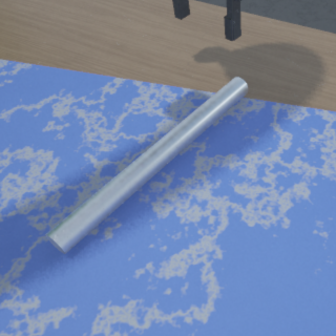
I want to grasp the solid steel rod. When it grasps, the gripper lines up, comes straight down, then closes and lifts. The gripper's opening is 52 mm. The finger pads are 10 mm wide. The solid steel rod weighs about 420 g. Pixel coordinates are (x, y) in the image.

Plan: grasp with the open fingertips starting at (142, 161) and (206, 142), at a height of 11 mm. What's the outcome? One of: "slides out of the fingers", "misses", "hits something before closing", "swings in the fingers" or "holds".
hits something before closing
